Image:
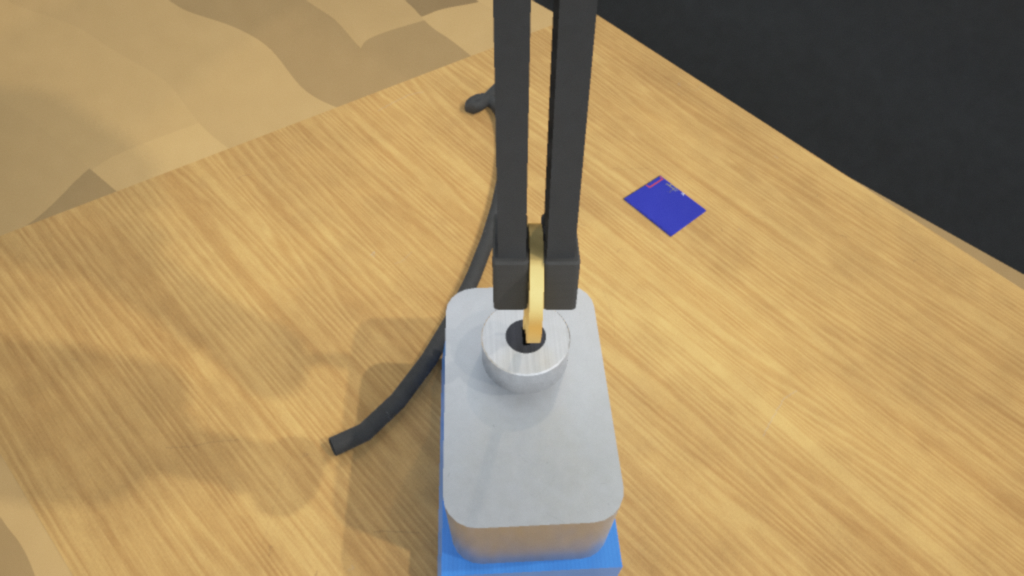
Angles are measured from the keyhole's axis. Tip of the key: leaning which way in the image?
Left
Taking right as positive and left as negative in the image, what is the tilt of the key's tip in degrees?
-2°
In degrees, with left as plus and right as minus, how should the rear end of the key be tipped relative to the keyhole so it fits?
+2°
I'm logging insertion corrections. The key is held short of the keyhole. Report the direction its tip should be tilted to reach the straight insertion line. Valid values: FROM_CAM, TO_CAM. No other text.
TO_CAM
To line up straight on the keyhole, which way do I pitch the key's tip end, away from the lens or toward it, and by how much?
Toward the lens, 22°
